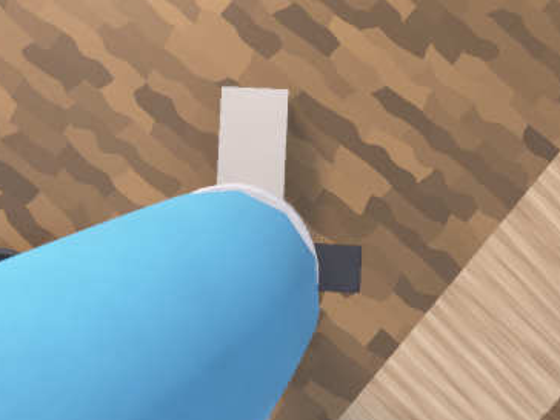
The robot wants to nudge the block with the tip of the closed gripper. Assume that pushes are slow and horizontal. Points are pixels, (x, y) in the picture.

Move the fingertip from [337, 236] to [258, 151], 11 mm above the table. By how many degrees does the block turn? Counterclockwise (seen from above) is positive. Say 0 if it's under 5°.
-17
